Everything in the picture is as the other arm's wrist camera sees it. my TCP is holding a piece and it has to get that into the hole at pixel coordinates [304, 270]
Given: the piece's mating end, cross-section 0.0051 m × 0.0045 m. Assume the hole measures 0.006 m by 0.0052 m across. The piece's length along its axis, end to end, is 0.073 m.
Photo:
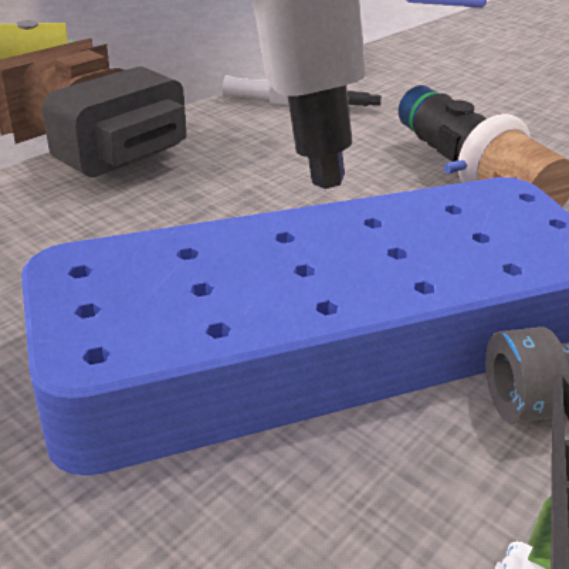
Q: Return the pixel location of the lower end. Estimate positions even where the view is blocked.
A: [328, 180]

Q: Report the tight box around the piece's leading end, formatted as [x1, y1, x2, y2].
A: [314, 173, 343, 188]

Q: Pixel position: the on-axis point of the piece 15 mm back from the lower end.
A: [316, 86]

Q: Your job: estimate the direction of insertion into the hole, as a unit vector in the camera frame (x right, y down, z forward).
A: [-0.07, 0.84, 0.53]

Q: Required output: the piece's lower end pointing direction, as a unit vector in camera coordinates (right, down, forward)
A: [0.08, 0.82, 0.57]

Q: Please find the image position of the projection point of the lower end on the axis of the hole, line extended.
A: [314, 38]

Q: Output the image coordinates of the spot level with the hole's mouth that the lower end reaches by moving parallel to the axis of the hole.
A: [312, 466]

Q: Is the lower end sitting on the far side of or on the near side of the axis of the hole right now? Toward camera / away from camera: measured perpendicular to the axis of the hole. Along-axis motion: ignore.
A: Near side

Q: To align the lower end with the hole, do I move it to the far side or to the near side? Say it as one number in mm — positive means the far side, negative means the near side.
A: 64.1

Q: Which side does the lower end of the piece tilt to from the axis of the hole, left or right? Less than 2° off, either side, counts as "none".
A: Right

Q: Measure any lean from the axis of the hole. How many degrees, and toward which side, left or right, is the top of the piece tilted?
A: 9 degrees, left

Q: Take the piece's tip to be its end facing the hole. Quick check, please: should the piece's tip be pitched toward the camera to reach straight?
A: Yes

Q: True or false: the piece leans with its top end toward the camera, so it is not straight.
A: True

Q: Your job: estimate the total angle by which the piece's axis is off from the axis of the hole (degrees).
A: 10
